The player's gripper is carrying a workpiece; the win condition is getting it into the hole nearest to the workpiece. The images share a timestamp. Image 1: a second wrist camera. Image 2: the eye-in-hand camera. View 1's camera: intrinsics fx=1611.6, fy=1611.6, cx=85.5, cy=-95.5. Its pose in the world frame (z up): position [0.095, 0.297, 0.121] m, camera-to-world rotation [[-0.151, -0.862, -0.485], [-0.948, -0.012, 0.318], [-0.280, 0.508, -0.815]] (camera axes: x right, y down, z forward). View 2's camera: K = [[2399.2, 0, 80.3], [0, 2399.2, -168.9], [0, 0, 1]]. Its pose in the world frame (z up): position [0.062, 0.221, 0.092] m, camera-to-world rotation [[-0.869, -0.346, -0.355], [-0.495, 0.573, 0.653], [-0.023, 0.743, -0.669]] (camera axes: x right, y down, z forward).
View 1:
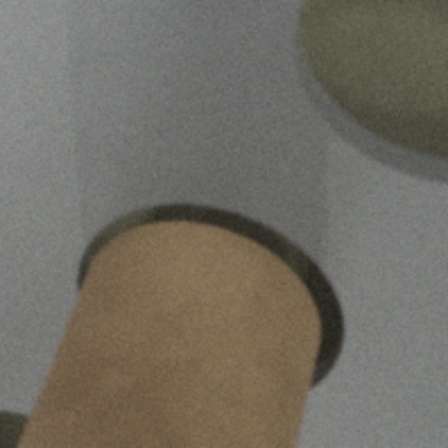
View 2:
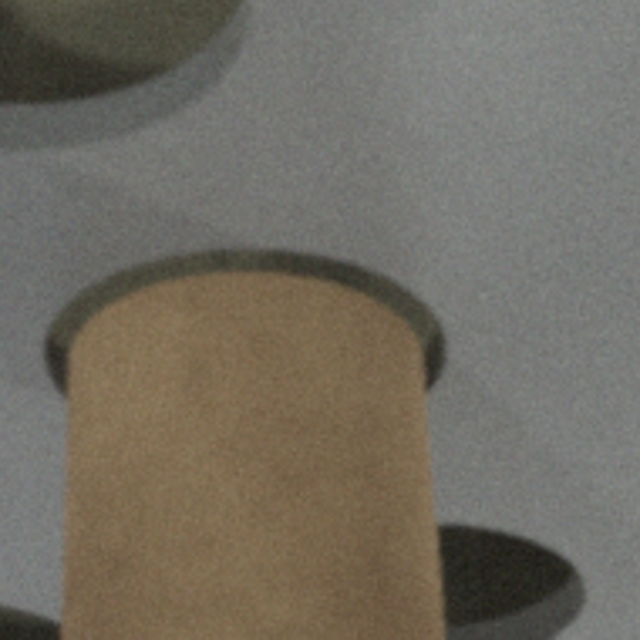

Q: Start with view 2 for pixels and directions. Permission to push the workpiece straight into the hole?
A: Yes. It's lined up and straight, so guide it straight in.
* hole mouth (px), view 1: [208, 309]
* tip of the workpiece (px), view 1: [201, 314]
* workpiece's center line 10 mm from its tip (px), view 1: [175, 395]
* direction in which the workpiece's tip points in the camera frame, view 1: [0.28, -0.51, 0.82]
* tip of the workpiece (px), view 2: [245, 366]
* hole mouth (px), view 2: [244, 357]
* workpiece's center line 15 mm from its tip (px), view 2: [250, 593]
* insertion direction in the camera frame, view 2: [0.02, -0.74, 0.67]
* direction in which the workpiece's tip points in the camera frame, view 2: [0.02, -0.74, 0.67]
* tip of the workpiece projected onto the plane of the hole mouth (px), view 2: [245, 363]
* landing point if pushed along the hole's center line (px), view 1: [201, 312]
